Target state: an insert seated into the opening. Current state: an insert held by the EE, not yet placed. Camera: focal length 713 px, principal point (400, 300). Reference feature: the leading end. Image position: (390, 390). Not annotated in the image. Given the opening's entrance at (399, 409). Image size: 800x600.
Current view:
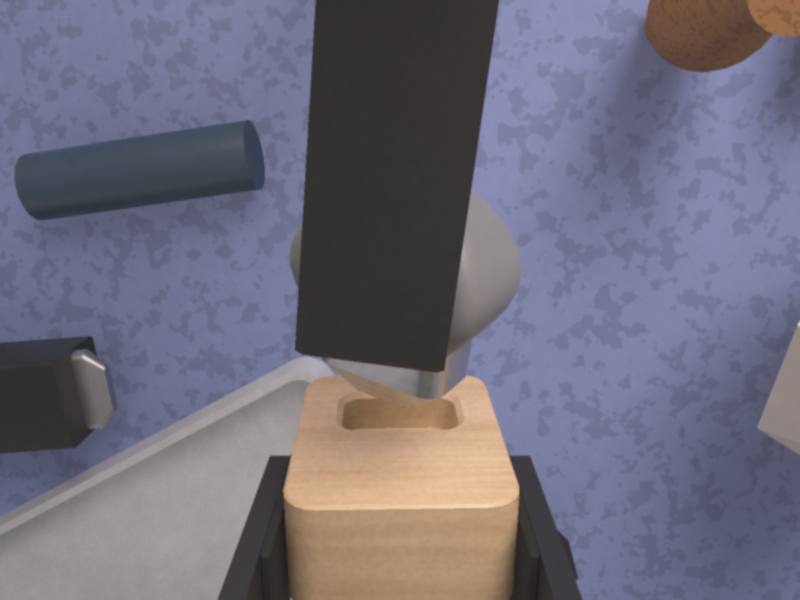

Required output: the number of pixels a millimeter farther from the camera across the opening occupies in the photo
2.9

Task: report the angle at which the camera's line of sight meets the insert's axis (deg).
61 deg

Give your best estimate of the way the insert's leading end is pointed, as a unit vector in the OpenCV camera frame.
[-0.11, 0.92, 0.37]

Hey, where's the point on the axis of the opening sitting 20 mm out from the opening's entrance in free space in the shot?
(399, 290)

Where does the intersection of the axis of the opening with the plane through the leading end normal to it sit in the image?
(399, 338)

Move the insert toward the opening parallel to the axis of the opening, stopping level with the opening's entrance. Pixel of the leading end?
(390, 472)

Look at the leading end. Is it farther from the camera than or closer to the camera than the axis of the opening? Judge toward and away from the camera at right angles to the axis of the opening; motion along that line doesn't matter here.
Closer

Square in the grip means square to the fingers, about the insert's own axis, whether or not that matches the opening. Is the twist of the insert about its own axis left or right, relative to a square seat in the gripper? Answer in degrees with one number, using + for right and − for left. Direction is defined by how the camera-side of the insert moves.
-25

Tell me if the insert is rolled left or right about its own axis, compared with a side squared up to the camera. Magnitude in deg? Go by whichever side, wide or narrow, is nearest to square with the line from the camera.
Left, 27 deg

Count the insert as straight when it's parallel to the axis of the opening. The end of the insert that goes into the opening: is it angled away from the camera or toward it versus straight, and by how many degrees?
Away from the camera, 3°

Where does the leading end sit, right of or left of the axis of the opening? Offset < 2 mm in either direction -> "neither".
neither

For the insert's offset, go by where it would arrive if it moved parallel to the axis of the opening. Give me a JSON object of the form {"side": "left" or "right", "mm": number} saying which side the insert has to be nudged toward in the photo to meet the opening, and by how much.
{"side": "right", "mm": 1.3}

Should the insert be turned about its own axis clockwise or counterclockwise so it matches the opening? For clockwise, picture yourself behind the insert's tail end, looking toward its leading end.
Counterclockwise

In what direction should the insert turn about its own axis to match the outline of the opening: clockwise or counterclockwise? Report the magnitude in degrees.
Counterclockwise, 31 deg

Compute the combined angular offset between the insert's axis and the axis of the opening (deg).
7 deg
